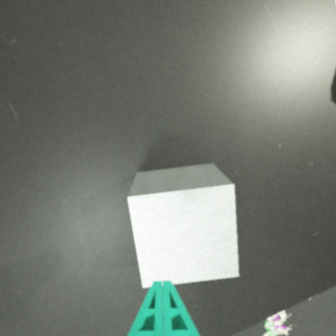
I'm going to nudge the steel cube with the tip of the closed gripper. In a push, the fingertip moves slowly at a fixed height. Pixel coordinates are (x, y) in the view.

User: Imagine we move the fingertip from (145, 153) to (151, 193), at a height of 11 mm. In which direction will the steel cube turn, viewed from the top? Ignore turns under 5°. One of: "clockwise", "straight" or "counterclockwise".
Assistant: counterclockwise
